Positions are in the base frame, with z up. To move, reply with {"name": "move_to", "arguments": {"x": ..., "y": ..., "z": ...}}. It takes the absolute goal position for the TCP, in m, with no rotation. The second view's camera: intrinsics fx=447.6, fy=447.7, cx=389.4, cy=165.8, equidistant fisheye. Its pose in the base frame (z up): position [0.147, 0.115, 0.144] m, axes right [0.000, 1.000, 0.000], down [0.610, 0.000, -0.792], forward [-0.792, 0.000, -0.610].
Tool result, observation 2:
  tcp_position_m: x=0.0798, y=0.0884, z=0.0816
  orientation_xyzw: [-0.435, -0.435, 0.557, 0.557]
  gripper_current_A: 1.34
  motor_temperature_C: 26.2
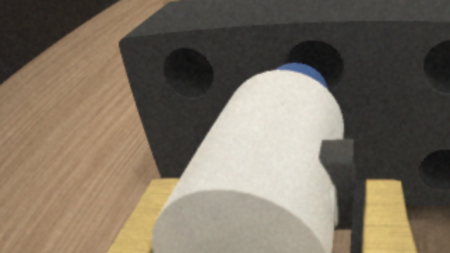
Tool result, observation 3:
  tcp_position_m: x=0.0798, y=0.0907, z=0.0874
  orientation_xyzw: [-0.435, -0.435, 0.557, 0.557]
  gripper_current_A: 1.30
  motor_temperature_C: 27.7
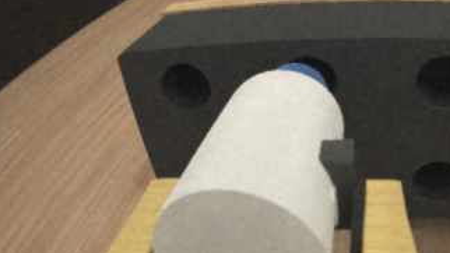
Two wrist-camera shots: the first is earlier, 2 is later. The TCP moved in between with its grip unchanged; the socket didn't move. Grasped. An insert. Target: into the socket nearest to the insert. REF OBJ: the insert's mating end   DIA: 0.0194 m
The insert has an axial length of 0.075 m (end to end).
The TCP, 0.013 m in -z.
{"name": "move_to", "arguments": {"x": 0.0798, "y": 0.0907, "z": 0.0744}}

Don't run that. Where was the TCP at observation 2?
x=0.0798, y=0.0884, z=0.0816
